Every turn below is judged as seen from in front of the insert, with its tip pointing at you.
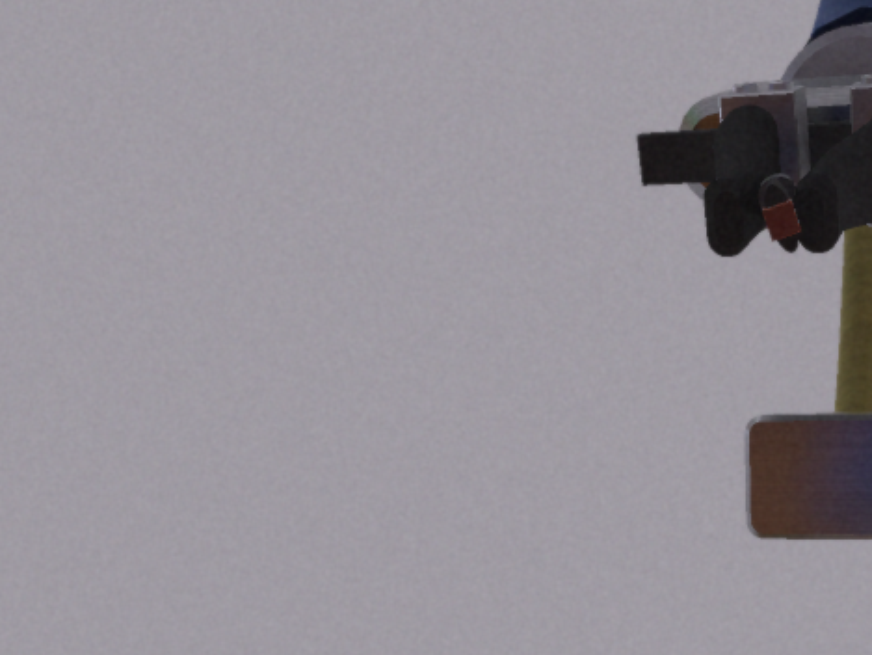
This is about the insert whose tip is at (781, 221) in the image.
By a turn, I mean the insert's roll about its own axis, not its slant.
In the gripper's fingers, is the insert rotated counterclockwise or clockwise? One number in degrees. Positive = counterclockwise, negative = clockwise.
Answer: +16.1
